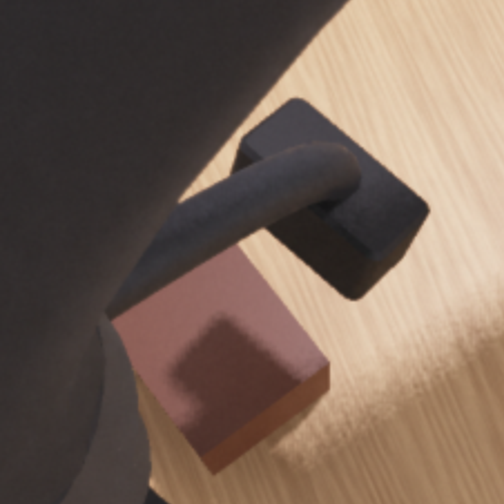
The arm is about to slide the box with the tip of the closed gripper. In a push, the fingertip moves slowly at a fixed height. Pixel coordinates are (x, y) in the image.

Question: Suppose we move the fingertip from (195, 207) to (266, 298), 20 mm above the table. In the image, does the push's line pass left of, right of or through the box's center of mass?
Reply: Right of it

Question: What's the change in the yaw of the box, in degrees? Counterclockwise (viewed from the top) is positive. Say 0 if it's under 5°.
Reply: -35
